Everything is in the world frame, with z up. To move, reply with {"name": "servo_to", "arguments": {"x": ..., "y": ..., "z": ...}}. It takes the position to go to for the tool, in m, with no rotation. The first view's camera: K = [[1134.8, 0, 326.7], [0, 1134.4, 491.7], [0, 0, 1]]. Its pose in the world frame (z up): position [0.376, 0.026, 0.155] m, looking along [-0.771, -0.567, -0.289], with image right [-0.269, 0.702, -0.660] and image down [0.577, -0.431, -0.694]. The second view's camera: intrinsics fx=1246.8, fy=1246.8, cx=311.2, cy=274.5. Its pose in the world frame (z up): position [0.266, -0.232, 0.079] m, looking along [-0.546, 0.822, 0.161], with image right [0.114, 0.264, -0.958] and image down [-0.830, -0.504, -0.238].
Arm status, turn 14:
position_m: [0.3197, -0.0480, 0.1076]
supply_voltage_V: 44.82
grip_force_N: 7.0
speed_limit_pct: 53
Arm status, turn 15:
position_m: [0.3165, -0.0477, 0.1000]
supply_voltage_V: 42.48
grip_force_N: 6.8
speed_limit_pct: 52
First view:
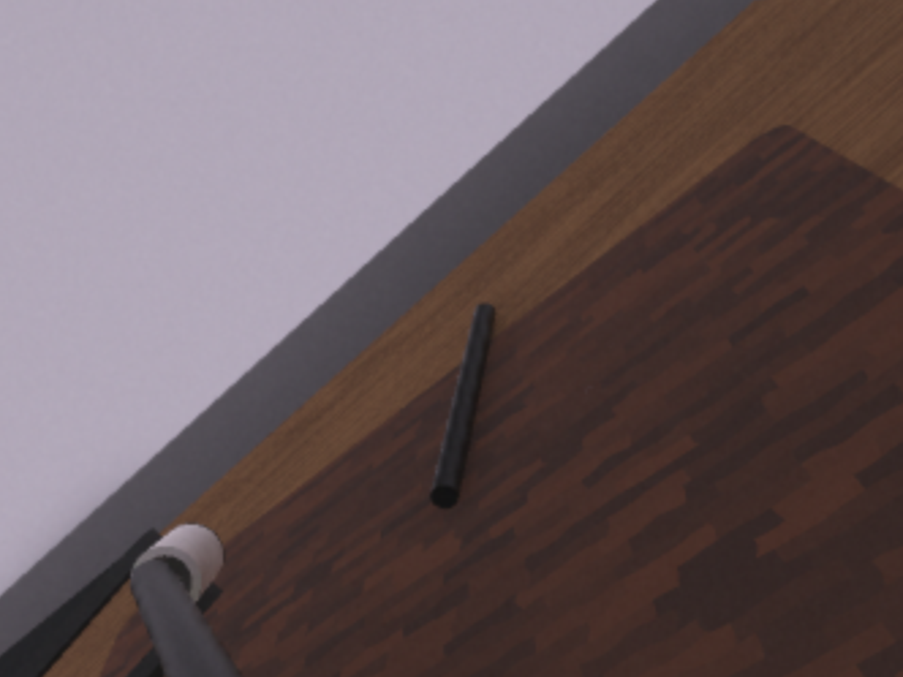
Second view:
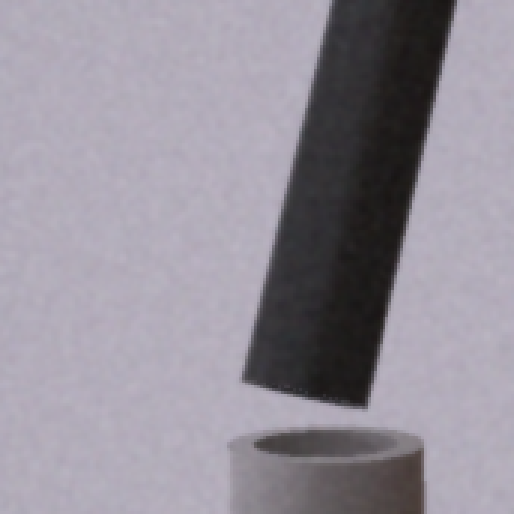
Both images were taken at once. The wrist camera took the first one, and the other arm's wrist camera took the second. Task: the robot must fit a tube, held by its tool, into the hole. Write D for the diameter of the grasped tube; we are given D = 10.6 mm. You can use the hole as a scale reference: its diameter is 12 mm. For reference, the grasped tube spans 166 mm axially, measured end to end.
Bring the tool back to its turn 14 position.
{"name": "servo_to", "arguments": {"x": 0.3197, "y": -0.0480, "z": 0.1076}}
